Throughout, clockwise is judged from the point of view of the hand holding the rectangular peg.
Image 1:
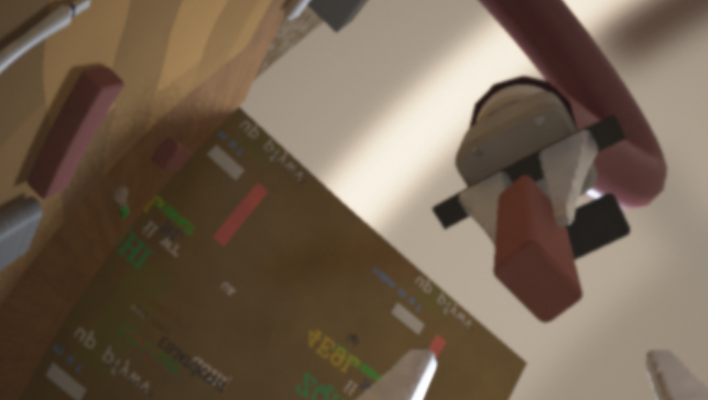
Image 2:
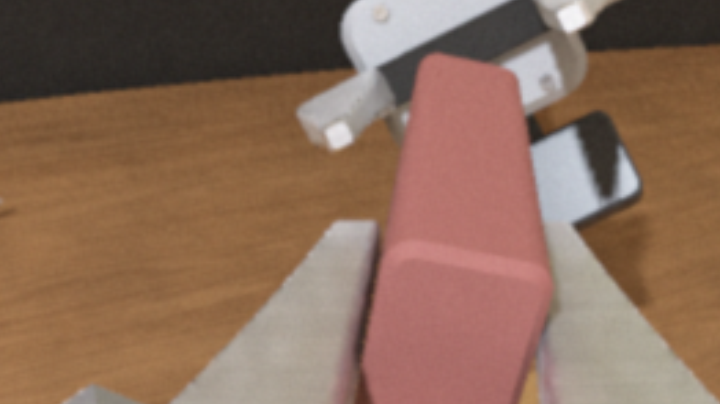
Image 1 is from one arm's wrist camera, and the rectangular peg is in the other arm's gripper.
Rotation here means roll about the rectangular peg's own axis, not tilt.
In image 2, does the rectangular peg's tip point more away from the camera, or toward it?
Away
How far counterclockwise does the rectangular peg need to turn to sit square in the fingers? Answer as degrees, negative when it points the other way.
13
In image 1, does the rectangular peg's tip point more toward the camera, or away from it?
Toward
